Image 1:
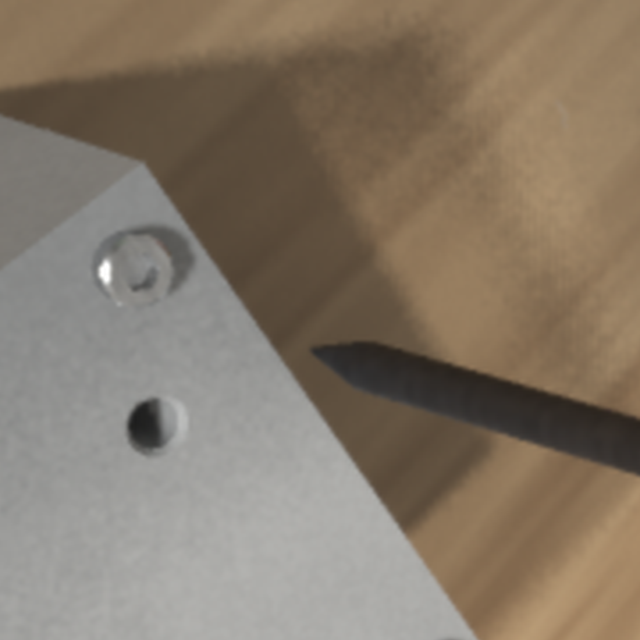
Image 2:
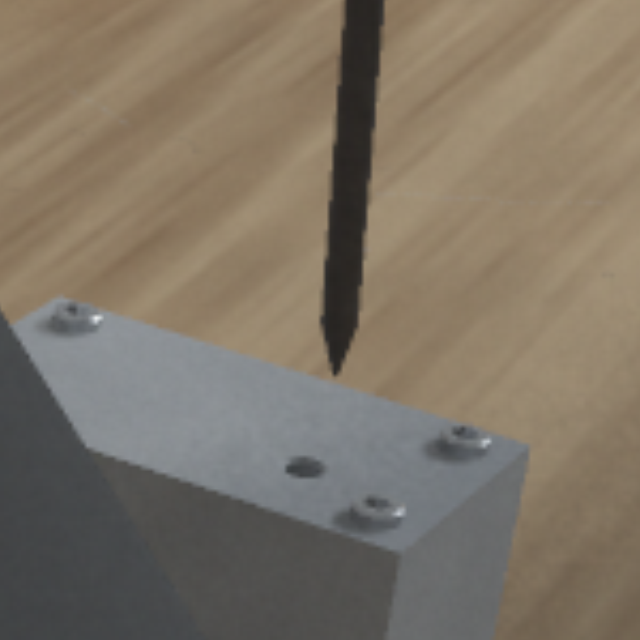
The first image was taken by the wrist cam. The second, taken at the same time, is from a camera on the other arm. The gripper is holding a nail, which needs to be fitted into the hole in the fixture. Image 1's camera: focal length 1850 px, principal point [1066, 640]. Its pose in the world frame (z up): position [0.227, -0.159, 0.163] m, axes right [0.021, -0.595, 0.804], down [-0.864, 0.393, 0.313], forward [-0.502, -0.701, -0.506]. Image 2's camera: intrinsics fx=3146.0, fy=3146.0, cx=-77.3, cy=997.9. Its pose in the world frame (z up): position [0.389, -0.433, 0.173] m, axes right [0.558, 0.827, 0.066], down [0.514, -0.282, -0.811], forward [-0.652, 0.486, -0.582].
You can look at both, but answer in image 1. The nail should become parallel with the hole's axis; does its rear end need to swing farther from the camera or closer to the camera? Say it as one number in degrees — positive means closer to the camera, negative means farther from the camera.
4
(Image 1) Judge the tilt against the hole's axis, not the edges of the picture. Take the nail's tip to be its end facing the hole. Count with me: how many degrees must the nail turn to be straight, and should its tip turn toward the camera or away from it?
4 degrees, away from the camera.
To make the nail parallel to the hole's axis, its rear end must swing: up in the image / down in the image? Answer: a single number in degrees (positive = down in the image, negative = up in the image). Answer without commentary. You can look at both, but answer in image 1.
4
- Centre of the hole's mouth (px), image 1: [157, 425]
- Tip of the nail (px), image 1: [313, 350]
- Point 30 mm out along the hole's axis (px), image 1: [398, 536]
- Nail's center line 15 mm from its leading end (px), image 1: [460, 393]
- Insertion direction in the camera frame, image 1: [-0.80, -0.31, 0.51]
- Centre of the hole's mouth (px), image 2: [303, 467]
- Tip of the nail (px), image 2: [335, 375]
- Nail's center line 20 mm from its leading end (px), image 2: [350, 186]
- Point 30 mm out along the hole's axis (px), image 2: [344, 192]
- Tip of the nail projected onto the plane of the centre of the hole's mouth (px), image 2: [314, 510]
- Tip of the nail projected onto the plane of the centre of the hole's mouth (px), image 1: [197, 305]
